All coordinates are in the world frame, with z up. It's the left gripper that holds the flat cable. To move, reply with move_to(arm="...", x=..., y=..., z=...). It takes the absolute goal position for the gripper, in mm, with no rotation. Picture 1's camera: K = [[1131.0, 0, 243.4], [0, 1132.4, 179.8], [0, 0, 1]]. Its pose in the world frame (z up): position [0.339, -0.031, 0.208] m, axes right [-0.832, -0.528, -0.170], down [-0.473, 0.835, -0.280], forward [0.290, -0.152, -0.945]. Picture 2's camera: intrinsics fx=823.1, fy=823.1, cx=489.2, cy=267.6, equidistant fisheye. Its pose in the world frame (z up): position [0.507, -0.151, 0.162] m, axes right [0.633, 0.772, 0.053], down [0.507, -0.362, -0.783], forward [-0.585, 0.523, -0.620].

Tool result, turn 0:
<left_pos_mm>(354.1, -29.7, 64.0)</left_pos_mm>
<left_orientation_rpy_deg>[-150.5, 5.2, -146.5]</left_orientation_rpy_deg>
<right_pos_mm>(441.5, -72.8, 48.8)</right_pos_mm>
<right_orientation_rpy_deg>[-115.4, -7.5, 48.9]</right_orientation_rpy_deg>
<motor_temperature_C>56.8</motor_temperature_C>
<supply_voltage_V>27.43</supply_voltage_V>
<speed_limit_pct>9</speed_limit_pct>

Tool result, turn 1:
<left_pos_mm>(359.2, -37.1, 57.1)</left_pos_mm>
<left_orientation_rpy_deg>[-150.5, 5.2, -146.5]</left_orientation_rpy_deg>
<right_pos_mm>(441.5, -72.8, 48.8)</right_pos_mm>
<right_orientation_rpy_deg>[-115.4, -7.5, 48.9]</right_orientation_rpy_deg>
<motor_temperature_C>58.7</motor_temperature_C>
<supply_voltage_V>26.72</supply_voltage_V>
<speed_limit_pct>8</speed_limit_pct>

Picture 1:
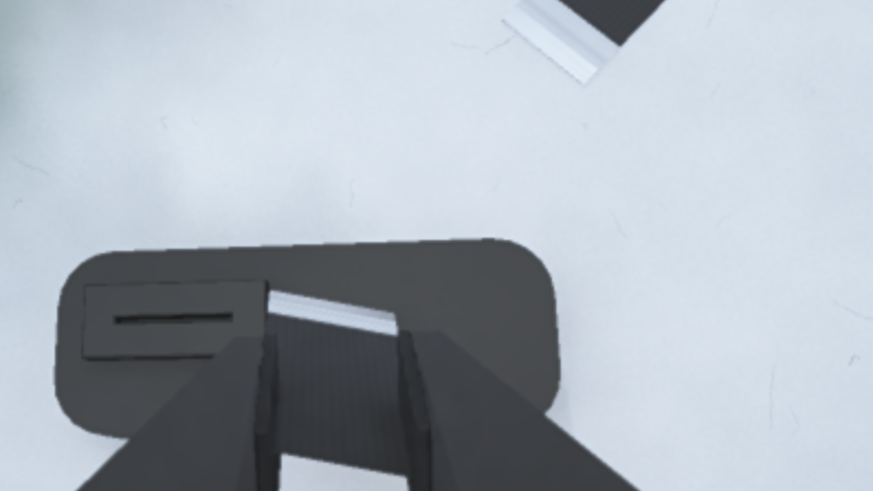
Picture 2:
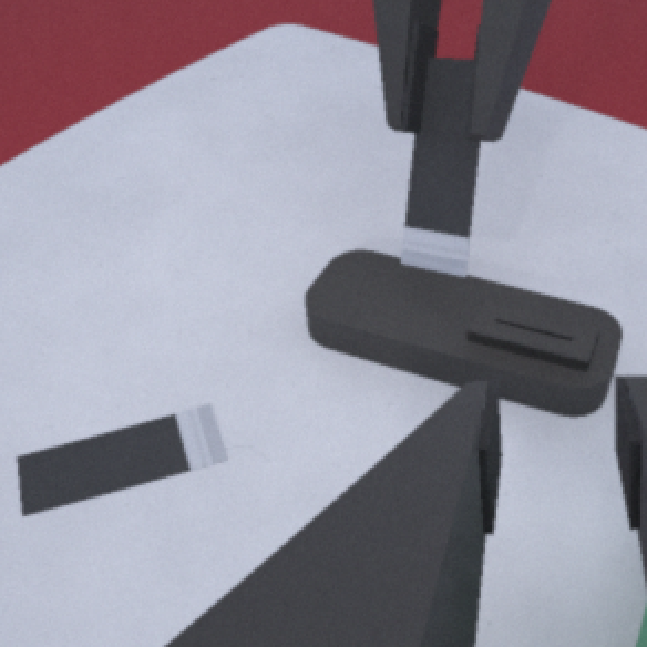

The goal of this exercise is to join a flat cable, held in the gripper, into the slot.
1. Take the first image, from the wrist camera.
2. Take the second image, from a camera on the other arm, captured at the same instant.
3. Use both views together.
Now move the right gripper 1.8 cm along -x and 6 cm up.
move_to(arm="right", x=423.5, y=-72.8, z=108.8)
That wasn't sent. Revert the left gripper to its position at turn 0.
move_to(arm="left", x=354.1, y=-29.7, z=64.0)
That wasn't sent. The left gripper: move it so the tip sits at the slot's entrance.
move_to(arm="left", x=383.8, y=-21.7, z=45.9)
